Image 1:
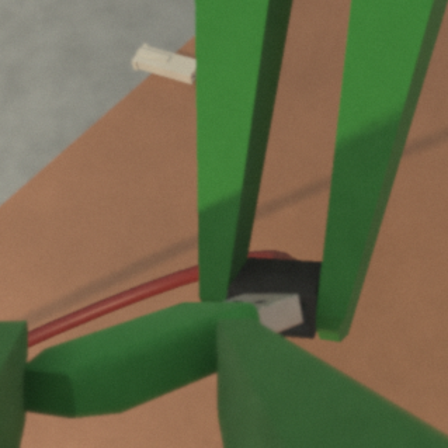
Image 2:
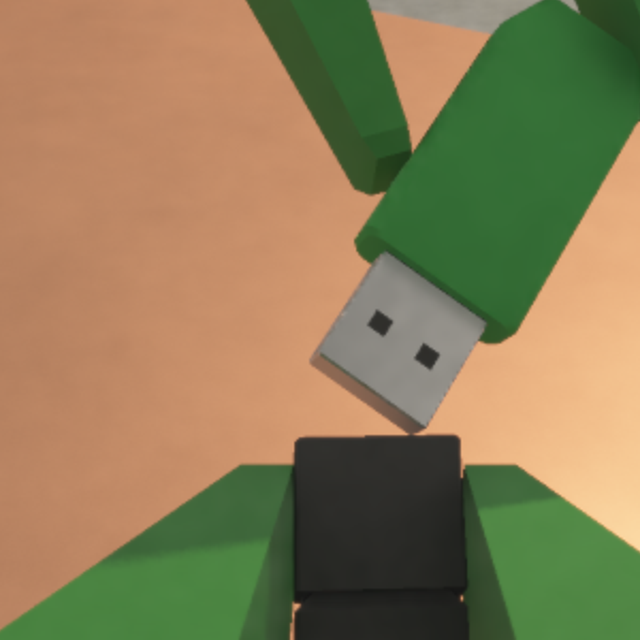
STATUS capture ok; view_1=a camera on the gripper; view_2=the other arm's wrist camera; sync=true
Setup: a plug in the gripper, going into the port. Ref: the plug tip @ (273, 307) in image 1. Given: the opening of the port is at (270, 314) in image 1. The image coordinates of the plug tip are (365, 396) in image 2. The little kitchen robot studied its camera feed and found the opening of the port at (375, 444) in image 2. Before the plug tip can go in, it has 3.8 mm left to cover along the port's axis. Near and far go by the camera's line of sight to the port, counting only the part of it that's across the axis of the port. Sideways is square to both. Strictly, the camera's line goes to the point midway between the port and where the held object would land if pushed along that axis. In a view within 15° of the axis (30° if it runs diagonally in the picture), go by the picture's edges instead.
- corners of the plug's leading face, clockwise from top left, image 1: (244, 293), (298, 293), (303, 322), (248, 320)
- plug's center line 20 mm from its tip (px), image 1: (185, 340)
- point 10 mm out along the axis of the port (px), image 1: (261, 333)
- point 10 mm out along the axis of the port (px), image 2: (372, 337)
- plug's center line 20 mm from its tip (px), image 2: (471, 225)
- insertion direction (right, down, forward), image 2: [0.04, 0.87, -0.49]
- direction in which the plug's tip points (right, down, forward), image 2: [-0.51, 0.71, -0.49]
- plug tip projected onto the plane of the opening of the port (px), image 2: (366, 438)
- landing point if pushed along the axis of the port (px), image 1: (276, 300)

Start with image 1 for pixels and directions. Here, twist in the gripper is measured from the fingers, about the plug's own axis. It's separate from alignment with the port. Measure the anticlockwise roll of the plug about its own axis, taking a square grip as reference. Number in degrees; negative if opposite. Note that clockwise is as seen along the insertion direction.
15

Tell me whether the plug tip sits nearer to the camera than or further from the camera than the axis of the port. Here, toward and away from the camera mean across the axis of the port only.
nearer

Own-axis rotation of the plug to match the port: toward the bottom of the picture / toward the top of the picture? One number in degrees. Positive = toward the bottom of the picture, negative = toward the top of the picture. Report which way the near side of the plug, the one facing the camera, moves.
13

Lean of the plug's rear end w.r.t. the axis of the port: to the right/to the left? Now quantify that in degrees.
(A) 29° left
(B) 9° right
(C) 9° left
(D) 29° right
A

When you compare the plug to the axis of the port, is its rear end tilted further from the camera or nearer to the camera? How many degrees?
further, 16°

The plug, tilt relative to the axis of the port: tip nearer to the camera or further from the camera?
nearer
